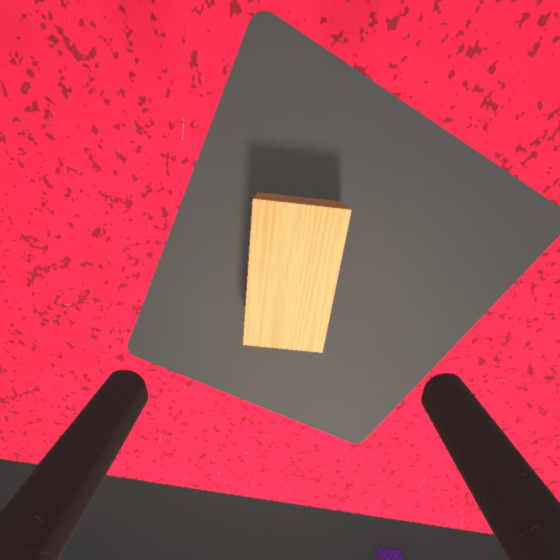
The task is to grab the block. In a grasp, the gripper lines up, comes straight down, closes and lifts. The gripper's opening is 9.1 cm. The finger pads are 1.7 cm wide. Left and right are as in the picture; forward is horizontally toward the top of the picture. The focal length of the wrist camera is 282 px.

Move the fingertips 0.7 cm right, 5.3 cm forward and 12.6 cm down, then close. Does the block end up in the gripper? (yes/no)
no

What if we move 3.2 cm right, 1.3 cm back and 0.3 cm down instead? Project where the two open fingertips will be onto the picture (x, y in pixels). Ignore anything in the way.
[245, 408] and [499, 412]

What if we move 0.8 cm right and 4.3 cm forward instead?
[149, 267] and [482, 269]

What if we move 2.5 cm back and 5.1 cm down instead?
[199, 352] and [369, 353]

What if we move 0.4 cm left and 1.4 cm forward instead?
[128, 352] and [416, 354]
